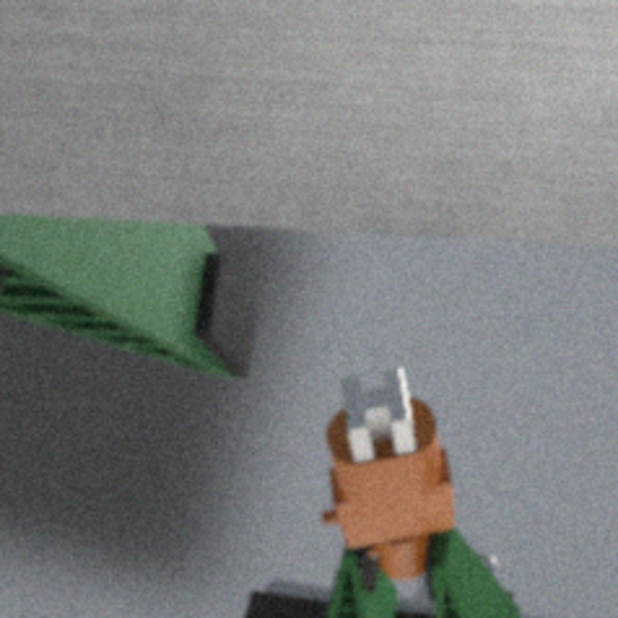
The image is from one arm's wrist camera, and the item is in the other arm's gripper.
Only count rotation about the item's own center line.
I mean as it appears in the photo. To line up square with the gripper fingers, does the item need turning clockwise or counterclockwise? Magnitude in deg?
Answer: Clockwise, 19°
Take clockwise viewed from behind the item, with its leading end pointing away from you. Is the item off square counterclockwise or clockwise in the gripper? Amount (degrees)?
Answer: Clockwise, 19°
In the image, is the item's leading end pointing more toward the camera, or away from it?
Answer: Toward
